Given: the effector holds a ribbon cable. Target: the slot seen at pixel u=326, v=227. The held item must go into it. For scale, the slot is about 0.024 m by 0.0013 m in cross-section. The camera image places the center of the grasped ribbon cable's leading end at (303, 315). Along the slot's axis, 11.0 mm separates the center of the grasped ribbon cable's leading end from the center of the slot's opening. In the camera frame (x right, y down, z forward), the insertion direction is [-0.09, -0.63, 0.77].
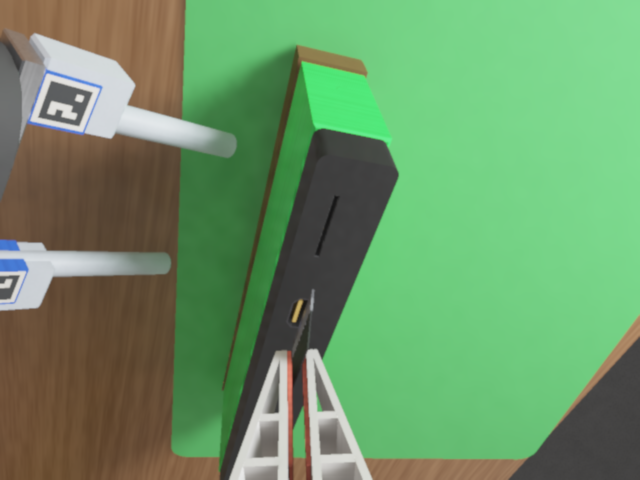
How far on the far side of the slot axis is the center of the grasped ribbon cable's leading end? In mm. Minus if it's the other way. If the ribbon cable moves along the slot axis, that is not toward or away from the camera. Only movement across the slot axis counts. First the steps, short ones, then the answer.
Leading end at (303, 315), slot at (326, 227)
Gap along the axis ≈ 11.0 mm
Pushed straight in, it lands at (301, 292)
Its miss has a component of 60.8 px farther from the camera
Scale that way ≈ 2.25 px/mm
Offset = 60.8 / 2.25 = 27.0 mm
=> +27.0

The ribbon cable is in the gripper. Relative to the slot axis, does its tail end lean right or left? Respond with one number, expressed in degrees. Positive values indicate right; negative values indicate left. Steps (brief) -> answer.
Leading end at (303, 315)
20 mm back along its center line: (298, 361)
If it were straight, that would be at (308, 365)
The difference has a component of 8.6 px left
At about 3.34 px/mm, that's 8.6 / 3.34 = 2.6 mm
Its tail end leans asin(2.6 / 20) = 7° that way, so its leading end points right
=> -7

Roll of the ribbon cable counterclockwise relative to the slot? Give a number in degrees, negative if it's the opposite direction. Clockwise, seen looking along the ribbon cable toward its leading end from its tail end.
-2

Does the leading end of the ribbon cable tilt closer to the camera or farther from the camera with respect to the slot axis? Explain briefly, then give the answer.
Leading end at (303, 315)
20 mm back along its center line: (298, 361)
If it were straight, that would be at (308, 365)
The difference has a component of 4.9 px closer to the camera
At about 2.06 px/mm, that's 4.9 / 2.06 = 2.4 mm
Its tail end leans asin(2.4 / 20) = 7° that way, so its leading end points farther from the camera
=> farther

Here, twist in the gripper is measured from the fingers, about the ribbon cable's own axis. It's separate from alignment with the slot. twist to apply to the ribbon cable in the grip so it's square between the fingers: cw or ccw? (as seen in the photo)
ccw

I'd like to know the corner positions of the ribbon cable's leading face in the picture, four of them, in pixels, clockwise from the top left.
(311, 289), (314, 290), (295, 339), (293, 339)

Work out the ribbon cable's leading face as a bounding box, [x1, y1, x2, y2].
[293, 289, 314, 339]

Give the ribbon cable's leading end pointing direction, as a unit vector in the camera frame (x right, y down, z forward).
[0.05, -0.55, 0.83]

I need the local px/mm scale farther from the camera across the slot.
2.5

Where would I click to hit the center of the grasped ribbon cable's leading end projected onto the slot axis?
(330, 250)
